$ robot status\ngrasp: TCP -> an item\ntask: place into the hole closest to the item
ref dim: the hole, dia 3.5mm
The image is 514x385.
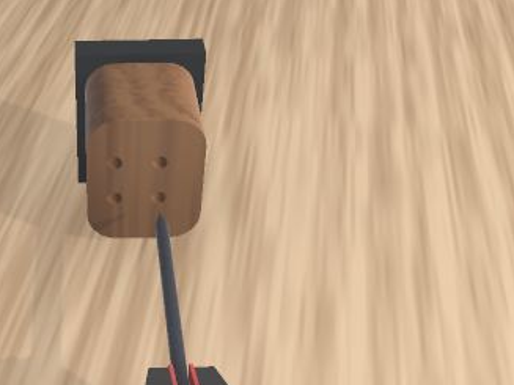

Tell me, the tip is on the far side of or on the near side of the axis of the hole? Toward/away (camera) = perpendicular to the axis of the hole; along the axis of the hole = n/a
far side
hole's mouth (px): (158, 197)
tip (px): (160, 213)
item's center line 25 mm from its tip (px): (169, 287)
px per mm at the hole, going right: 4.1
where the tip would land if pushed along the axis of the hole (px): (158, 200)
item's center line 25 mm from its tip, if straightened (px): (169, 287)
